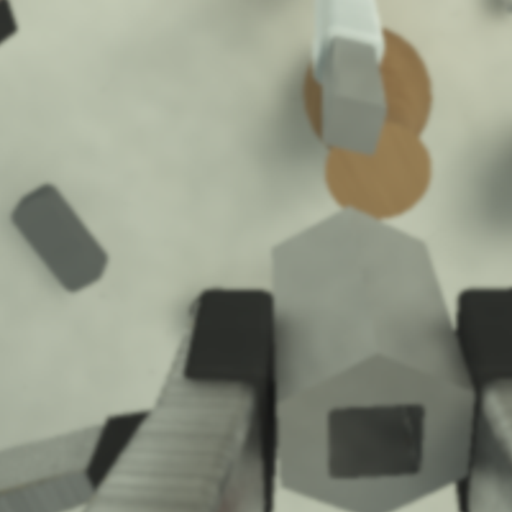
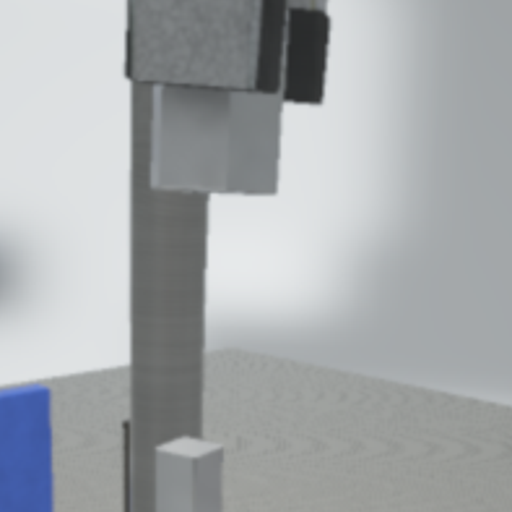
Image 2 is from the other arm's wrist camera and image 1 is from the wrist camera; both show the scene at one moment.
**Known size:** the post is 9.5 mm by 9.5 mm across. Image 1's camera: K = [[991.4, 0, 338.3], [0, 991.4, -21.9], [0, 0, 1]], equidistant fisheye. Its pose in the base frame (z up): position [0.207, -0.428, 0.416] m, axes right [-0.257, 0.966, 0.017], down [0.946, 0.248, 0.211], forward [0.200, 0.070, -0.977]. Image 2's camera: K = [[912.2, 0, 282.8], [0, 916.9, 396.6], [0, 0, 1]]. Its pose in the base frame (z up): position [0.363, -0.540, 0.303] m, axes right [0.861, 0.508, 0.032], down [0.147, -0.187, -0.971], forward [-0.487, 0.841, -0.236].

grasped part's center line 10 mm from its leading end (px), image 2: (215, 131)
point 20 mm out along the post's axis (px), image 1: (359, 170)
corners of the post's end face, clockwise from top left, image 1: (335, 94), (388, 107), (373, 156), (321, 143)
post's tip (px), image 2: (189, 447)
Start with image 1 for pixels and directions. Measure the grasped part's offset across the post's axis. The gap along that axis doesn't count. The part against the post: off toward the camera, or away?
away
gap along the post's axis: 46.9 mm
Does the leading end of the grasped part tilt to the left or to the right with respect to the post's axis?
left
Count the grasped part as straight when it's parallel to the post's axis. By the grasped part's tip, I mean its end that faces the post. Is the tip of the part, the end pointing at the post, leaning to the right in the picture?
No
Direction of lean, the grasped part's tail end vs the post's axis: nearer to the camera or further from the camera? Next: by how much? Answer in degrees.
further, 1 degree
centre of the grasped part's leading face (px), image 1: (348, 282)
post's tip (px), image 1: (354, 125)
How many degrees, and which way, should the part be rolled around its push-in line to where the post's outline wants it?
15° clockwise.
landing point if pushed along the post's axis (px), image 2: (209, 453)
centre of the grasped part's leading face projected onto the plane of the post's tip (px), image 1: (341, 151)
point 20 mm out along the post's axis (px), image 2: (190, 341)
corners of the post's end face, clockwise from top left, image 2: (153, 448), (184, 437), (224, 445), (195, 457)
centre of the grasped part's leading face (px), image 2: (213, 191)
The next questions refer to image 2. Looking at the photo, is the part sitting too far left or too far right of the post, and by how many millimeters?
Too far right, 3.7 mm
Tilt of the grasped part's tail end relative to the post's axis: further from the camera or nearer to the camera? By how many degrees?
further, 3 degrees
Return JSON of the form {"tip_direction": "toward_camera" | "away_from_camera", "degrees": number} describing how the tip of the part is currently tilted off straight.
{"tip_direction": "toward_camera", "degrees": 3}
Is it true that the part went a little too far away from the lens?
No
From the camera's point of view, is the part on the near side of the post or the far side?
The near side.
